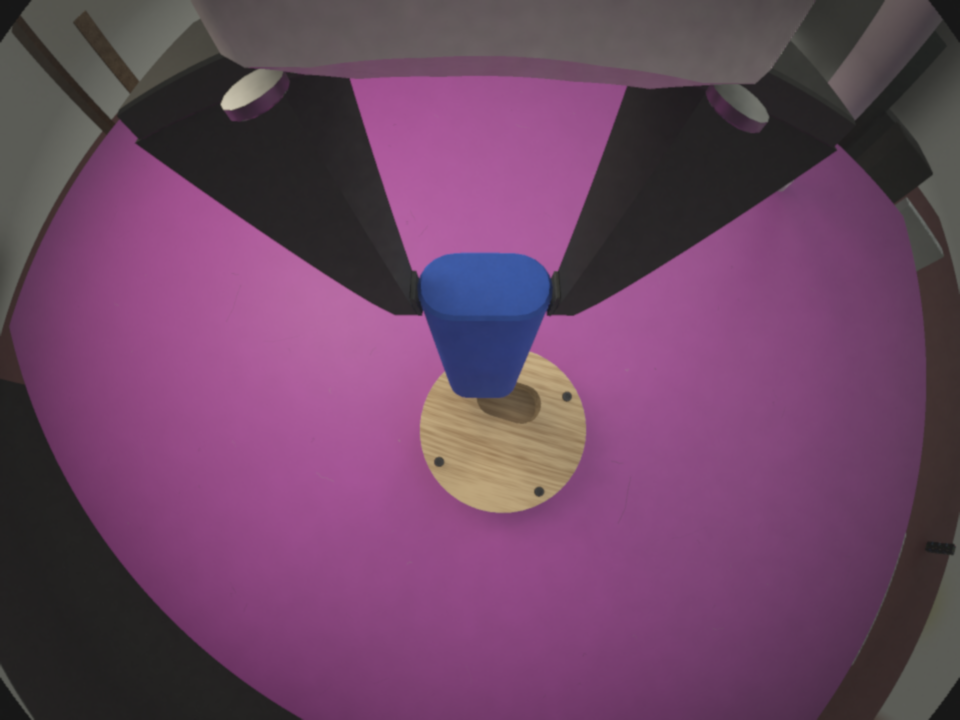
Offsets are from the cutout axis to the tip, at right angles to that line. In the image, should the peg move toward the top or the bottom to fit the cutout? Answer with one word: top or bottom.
bottom
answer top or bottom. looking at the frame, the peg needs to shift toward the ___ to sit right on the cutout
bottom
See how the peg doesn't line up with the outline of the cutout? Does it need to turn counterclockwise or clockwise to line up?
clockwise
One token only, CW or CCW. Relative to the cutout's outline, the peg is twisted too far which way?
CCW
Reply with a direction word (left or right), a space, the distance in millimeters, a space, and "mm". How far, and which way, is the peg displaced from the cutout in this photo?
left 17 mm
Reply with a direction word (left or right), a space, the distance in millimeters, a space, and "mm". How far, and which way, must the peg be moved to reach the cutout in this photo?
right 17 mm
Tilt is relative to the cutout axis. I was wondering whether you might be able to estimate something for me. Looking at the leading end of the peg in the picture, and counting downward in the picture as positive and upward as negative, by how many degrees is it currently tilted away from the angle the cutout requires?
+5°
